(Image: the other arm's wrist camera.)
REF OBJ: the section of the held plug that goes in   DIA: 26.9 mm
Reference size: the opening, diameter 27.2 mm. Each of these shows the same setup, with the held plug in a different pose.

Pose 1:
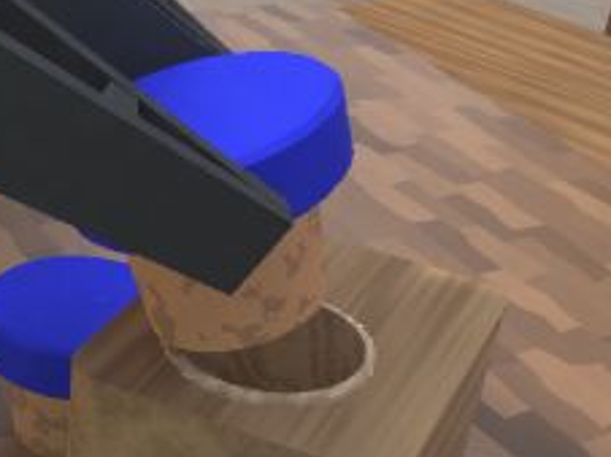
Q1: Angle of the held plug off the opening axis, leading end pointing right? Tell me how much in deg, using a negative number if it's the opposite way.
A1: 18
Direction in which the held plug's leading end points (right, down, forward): [0.25, 0.76, 0.60]
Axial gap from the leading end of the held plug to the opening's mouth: 4 mm

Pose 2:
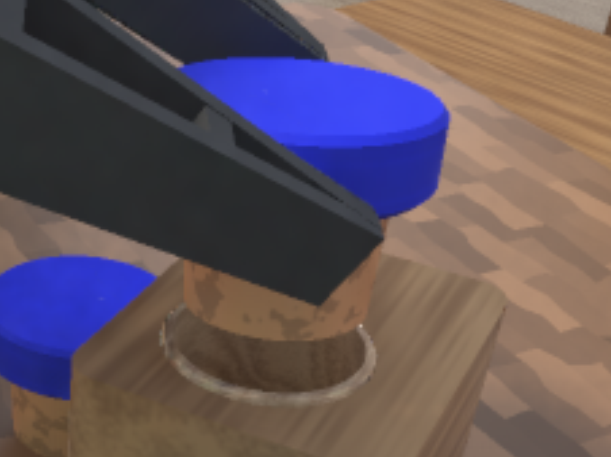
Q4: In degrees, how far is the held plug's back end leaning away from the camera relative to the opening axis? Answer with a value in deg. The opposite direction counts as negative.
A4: 5
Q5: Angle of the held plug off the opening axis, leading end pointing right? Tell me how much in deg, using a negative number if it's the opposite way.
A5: 2
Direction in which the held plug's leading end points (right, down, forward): [-0.05, 0.84, 0.54]
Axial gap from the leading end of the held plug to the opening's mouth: 6 mm

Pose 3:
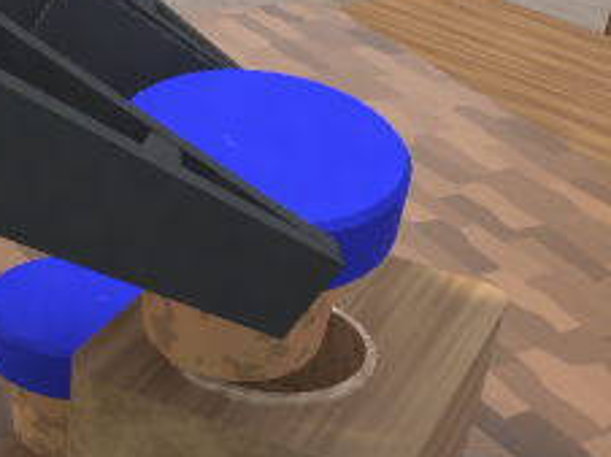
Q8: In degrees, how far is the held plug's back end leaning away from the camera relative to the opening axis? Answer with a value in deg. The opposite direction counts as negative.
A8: -8
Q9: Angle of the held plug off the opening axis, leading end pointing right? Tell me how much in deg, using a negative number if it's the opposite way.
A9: -1
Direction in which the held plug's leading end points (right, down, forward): [-0.07, 0.69, 0.72]
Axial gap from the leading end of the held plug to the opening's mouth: 2 mm
